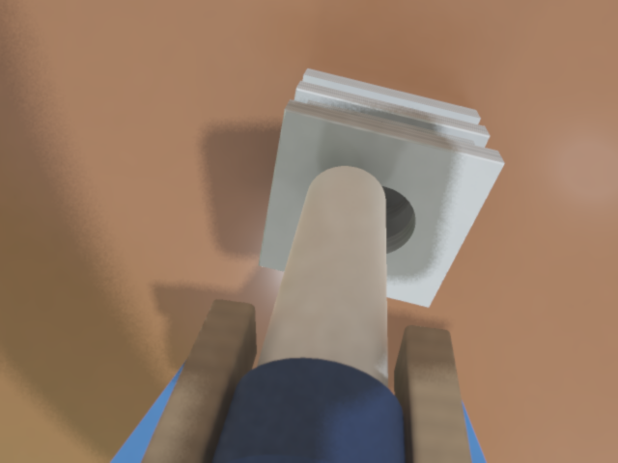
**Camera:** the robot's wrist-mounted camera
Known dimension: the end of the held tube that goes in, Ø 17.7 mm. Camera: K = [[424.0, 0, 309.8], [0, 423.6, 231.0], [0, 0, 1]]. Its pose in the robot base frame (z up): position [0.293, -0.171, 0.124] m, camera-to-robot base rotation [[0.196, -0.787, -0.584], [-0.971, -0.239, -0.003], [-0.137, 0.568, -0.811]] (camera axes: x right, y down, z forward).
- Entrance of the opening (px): [372, 222]
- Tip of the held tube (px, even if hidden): [345, 199]
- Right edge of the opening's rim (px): [415, 225]
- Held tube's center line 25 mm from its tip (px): [336, 270]
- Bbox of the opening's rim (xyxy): [330, 185, 415, 255]
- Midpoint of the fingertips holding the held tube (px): [326, 338]
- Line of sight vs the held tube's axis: 31°
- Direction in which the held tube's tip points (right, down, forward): [0.14, -0.57, 0.81]
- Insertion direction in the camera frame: [0.14, -0.57, 0.81]
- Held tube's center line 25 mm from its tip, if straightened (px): [336, 270]
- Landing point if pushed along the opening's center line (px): [347, 186]

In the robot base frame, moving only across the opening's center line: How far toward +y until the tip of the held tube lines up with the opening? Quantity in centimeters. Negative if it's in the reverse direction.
-0.85

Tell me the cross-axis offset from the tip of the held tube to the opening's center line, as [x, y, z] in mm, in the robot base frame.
[-8.1, -8.5, 0.0]

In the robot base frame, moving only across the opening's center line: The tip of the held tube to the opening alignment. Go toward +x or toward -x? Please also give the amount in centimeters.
0.81 cm -x

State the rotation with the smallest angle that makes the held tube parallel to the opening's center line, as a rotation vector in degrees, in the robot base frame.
[0, 0, 0]

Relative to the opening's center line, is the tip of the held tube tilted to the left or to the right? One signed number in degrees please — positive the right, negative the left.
0

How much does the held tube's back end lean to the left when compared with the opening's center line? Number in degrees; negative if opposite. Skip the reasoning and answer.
0

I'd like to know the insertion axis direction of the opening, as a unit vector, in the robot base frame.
[0.00, 0.00, -1.00]

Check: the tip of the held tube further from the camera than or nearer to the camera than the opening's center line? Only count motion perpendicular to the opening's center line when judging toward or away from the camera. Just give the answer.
Nearer

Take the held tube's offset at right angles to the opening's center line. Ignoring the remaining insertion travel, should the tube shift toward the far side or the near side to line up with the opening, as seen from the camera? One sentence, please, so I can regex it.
It should shift toward the far side.

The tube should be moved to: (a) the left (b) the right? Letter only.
b

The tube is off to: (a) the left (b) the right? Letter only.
a
